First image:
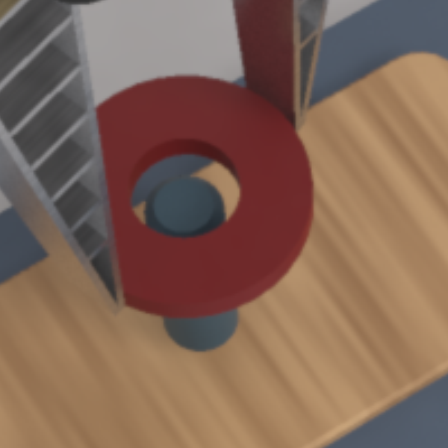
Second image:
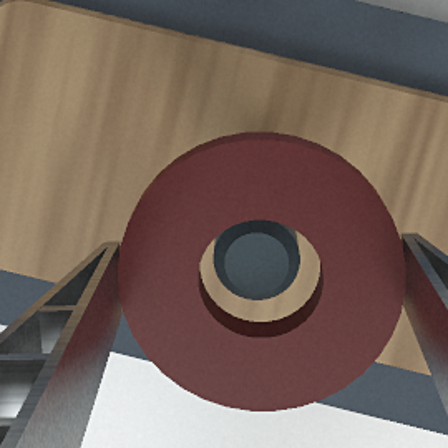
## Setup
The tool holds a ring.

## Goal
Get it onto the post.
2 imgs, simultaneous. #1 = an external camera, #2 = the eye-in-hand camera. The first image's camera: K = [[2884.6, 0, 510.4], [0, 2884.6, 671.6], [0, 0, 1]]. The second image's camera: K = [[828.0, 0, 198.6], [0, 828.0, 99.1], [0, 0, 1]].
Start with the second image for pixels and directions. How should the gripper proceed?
It's lined up and straight, so slide it straight on.
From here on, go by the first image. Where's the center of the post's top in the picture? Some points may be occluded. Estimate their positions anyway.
(183, 205)
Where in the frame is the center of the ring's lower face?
(186, 203)
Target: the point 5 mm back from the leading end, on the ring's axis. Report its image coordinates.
(184, 190)
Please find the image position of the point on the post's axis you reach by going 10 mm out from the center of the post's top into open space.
(179, 179)
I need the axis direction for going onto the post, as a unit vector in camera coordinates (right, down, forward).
[-0.03, 0.33, 0.94]
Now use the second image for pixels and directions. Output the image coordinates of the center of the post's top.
(256, 263)
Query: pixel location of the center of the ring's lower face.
(259, 265)
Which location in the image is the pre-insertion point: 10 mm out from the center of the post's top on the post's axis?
(257, 286)
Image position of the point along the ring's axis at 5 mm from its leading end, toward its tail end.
(260, 277)
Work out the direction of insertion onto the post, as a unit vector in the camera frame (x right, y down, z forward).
[0.06, -0.18, 0.98]
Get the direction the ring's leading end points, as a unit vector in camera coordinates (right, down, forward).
[0.06, -0.18, 0.98]
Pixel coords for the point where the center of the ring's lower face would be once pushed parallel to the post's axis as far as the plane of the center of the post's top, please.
(259, 265)
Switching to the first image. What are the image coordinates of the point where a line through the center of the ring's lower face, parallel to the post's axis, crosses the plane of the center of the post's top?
(186, 204)
